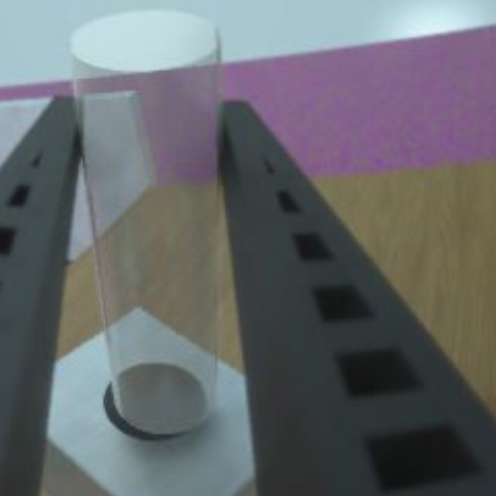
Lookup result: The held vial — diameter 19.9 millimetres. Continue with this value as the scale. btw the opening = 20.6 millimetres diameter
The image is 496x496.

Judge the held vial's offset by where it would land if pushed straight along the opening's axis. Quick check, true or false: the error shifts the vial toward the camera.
True
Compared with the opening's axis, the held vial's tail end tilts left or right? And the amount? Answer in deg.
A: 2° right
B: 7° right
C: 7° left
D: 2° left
D
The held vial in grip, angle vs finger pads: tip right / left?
Right
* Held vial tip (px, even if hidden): x=165, y=396
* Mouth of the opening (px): x=154, y=400
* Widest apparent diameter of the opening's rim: 103 px
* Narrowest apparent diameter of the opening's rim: 78 px
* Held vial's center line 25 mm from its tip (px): x=160, y=313
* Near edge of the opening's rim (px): x=154, y=440
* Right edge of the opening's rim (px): x=206, y=399
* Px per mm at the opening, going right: 5.0
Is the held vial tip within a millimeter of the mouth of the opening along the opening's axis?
No
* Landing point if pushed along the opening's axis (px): x=165, y=408
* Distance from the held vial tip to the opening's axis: 3.1 mm
